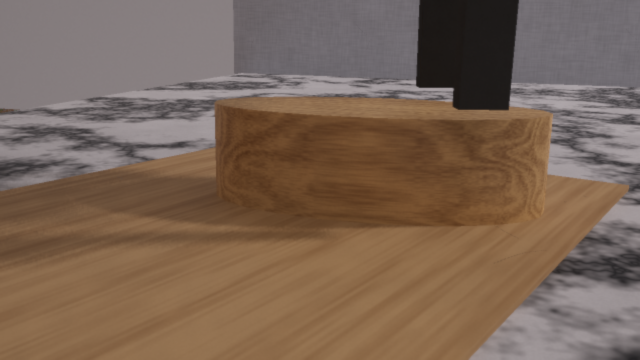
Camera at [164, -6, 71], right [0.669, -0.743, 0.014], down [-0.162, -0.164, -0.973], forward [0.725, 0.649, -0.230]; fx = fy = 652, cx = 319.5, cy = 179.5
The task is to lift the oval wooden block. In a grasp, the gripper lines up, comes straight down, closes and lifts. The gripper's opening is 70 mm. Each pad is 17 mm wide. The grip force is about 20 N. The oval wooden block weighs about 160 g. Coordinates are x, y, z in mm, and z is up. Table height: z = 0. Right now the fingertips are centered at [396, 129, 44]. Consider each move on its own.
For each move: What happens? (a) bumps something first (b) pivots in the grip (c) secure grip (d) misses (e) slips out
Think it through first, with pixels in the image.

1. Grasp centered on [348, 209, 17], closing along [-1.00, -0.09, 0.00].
Open fingertips: [170, 164] and [284, 141]
Their height above the table: 17 mm
Way in: clear.
The fingers overlap it by 23 mm from their tips.
They meet a corner or a slope.
That's too steep for friction to hold.
Answer: e

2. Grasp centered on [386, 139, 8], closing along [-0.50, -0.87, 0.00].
Open fingertips: [382, 164] and [459, 203]
Their height above the table: 8 mm
Way in: a finger hits the oval wooden block at [489, 121].
Answer: a
